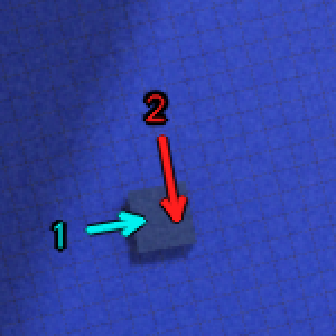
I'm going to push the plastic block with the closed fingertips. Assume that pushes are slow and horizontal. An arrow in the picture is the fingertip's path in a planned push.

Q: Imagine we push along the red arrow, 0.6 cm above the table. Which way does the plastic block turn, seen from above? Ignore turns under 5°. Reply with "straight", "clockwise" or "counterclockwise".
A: clockwise

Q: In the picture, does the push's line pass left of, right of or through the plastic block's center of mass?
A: Right of it

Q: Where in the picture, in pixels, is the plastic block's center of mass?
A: [162, 217]

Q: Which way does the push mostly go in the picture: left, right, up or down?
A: down
